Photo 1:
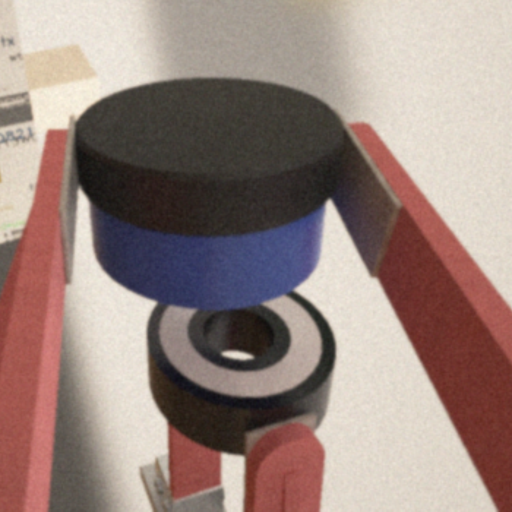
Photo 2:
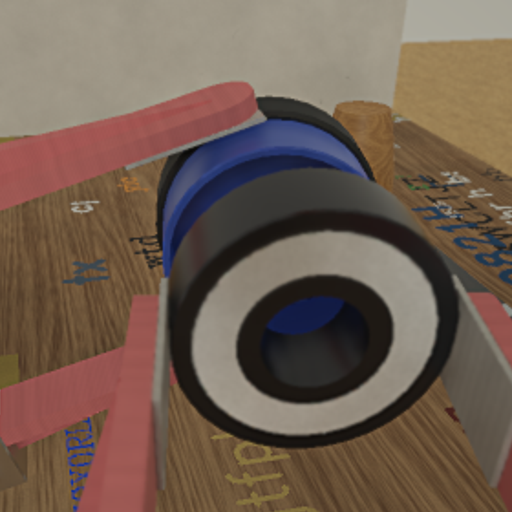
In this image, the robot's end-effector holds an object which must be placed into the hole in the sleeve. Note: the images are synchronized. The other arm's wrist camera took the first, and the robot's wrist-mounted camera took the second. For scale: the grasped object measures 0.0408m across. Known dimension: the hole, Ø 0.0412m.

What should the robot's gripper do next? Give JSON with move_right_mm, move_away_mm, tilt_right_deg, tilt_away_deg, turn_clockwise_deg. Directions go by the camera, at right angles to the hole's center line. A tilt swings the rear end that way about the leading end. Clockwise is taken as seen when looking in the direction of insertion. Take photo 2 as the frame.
{"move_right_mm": -2.1, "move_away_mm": 7.9, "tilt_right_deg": -2, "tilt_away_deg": 0, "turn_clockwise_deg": 0}
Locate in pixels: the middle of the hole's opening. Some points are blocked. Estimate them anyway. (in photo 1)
(203, 237)
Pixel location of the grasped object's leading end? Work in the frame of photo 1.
(238, 332)
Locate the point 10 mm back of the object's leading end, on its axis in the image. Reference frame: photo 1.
(236, 365)
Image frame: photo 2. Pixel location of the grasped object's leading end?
(298, 293)
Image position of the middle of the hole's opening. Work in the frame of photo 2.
(276, 258)
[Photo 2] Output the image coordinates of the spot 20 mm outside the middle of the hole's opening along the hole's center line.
(290, 314)
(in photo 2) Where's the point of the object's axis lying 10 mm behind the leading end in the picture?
(310, 328)
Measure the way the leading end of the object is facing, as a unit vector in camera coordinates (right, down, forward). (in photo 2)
[-0.06, -0.58, 0.81]
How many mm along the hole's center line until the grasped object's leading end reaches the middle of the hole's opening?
26.6 mm
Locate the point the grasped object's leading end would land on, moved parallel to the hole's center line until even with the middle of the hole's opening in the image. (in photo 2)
(277, 219)
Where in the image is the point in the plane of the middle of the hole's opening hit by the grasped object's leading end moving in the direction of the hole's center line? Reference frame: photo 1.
(241, 229)
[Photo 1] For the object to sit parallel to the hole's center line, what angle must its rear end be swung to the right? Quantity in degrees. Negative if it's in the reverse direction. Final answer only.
+1
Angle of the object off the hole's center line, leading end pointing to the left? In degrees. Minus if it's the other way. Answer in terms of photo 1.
-1
